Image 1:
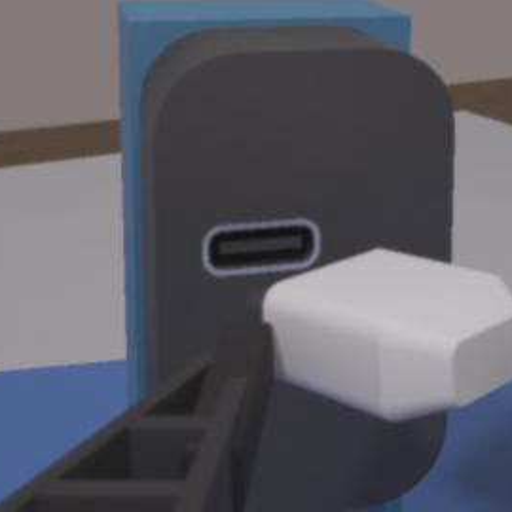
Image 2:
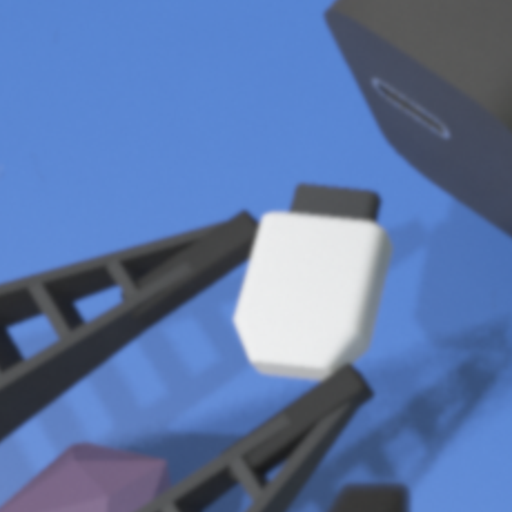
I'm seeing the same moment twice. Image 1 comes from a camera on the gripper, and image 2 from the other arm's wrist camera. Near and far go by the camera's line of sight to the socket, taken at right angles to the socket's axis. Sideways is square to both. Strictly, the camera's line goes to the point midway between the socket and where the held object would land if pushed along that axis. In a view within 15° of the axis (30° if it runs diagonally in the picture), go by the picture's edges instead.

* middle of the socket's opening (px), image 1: [262, 247]
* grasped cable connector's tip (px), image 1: [290, 298]
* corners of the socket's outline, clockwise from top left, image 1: [207, 231], [314, 223], [314, 261], [208, 271]
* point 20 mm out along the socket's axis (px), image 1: [292, 301]
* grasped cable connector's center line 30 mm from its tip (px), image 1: [483, 355]
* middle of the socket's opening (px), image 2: [411, 108]
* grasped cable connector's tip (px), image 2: [339, 192]
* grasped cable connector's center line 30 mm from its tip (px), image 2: [295, 363]
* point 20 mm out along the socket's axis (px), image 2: [333, 198]
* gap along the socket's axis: 18.6 mm
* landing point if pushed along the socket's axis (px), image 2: [411, 108]
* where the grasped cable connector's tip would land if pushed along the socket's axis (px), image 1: [262, 248]

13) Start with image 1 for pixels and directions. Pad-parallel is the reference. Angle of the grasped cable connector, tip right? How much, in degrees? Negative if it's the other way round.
-46

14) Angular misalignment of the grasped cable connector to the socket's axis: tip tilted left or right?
left

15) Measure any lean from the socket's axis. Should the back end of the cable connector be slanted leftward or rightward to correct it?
It should be slanted leftward.

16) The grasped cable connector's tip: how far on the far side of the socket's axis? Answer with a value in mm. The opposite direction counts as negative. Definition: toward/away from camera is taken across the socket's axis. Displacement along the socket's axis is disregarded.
0.1

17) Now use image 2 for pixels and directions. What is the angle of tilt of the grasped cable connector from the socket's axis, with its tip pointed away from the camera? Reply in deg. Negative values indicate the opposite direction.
17
